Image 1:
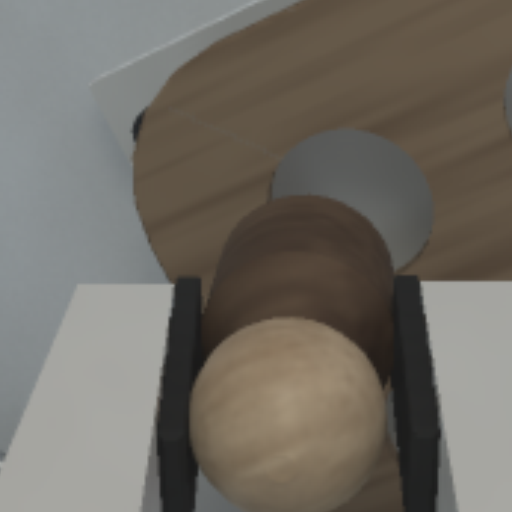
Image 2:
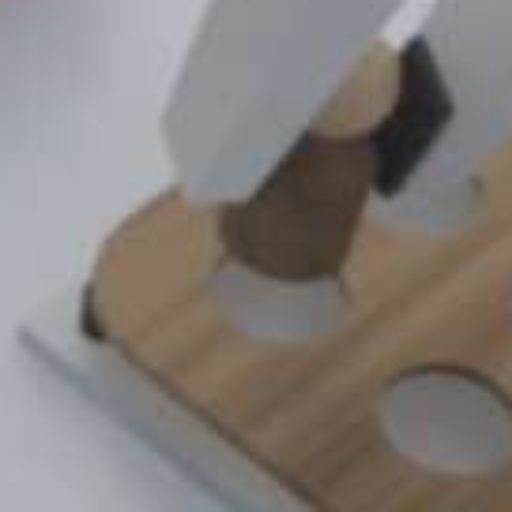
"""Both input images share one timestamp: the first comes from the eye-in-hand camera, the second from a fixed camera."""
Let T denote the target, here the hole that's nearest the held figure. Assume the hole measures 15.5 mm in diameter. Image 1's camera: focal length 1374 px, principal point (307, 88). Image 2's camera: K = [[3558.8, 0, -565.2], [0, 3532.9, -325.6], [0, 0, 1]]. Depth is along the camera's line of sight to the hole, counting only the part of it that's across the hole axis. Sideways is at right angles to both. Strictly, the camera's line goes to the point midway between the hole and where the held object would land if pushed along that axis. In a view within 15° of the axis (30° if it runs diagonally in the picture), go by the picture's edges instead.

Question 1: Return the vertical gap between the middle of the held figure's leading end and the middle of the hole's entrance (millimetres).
11

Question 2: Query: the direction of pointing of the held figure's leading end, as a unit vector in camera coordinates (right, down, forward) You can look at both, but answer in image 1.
[0.05, -0.25, 0.97]

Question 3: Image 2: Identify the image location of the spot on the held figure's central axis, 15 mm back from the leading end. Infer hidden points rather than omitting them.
(313, 142)

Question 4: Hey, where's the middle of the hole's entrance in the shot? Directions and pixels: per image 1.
(349, 209)

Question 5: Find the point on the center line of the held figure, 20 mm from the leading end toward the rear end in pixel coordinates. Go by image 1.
(292, 383)

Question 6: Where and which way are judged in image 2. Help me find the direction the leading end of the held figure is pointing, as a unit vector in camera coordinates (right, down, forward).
[-0.09, 0.80, 0.59]

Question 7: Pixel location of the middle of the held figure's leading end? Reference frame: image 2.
(281, 238)

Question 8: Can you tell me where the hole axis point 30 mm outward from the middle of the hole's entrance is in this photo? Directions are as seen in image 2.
(311, 108)

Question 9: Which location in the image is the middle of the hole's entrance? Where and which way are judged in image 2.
(279, 290)

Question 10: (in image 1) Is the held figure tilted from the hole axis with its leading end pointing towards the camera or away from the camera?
Away

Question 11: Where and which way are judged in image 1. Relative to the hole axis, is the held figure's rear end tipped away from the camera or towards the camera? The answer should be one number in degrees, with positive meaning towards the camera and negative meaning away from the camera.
4

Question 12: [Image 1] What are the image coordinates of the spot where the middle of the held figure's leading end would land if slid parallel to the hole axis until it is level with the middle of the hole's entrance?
(328, 227)

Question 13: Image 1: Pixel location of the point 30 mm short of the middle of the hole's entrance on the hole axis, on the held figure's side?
(284, 356)

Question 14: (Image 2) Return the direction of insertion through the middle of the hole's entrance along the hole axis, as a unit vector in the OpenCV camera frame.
[0.04, 0.77, 0.64]

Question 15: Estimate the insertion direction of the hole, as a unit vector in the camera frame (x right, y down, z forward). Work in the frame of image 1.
[0.18, -0.27, 0.95]

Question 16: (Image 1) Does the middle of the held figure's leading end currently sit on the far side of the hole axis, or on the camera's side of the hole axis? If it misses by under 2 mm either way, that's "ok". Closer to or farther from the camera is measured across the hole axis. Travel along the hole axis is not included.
Far side

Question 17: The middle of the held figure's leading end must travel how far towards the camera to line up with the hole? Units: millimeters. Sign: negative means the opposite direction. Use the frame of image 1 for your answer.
2

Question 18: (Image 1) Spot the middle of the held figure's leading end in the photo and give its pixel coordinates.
(306, 275)

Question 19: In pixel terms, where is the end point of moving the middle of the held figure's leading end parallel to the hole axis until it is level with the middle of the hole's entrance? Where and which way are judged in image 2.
(269, 305)

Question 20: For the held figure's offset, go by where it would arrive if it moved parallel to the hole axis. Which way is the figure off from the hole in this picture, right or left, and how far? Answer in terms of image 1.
Left, 1 mm

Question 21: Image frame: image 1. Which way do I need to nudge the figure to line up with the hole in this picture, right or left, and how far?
Right, 1 mm

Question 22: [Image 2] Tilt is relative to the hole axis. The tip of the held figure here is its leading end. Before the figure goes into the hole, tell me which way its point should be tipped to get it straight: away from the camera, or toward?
Away

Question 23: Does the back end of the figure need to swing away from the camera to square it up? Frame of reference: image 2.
No

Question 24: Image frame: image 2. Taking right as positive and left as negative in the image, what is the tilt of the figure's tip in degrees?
-6°

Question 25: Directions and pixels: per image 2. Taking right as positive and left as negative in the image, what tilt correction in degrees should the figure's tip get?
6°
